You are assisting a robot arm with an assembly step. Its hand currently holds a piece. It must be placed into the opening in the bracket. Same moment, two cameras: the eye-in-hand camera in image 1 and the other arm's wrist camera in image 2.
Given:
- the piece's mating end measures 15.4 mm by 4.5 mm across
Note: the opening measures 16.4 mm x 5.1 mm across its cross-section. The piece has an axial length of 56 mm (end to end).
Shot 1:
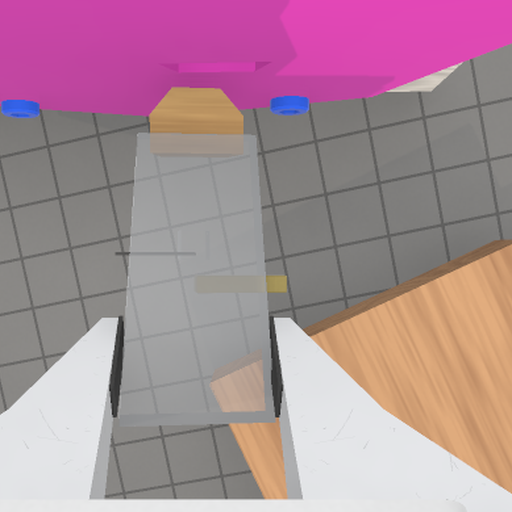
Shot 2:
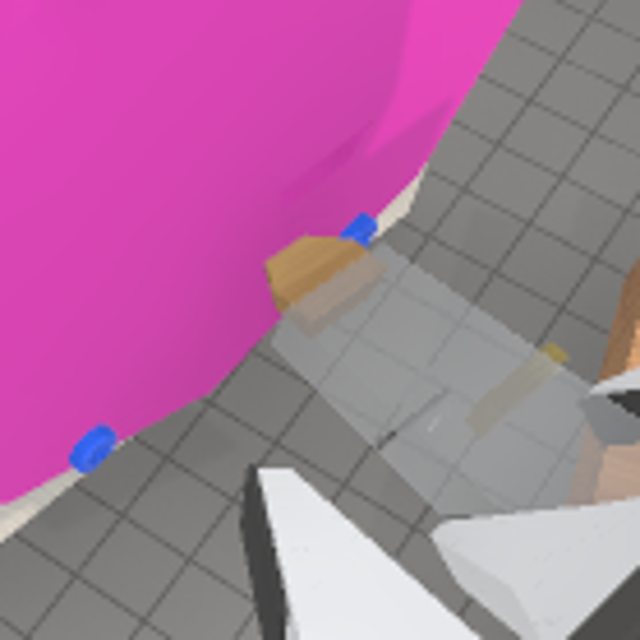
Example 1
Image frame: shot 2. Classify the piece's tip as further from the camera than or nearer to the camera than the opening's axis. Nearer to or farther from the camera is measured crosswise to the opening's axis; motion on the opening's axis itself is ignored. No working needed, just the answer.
Further

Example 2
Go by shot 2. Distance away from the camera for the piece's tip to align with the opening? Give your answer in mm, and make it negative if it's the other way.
-8.3

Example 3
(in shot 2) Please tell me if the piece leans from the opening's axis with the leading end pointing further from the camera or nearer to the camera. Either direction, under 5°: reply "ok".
ok

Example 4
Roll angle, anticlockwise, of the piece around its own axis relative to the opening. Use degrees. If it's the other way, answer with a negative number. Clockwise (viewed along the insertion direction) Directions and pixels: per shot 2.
-11

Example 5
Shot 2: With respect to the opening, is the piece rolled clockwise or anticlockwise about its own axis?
Clockwise
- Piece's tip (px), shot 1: (195, 89)
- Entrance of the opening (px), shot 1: (215, 67)
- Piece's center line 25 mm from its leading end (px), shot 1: (195, 241)
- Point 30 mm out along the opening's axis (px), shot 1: (214, 272)
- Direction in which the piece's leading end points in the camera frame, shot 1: [0.00, -1.00, -0.10]
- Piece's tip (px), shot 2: (282, 254)
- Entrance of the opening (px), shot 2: (321, 170)
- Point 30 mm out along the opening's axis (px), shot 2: (518, 328)
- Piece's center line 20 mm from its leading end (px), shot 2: (402, 354)
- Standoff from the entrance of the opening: 0.2 mm
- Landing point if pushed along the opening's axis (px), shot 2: (281, 253)
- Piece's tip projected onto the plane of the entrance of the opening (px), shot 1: (195, 88)

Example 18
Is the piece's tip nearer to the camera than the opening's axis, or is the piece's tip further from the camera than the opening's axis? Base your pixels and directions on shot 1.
Further

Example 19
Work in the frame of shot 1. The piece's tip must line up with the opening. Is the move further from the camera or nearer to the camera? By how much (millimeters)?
13.2 mm nearer
